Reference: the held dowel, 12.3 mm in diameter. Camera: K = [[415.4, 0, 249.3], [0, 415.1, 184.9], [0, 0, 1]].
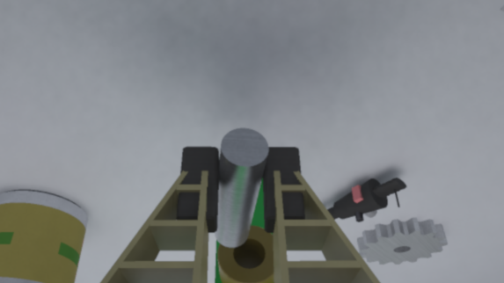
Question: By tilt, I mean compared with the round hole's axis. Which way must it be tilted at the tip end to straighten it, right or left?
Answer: right
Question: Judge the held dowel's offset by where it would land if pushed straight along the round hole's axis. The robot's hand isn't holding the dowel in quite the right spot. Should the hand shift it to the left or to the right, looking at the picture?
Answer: It should shift it to the right.
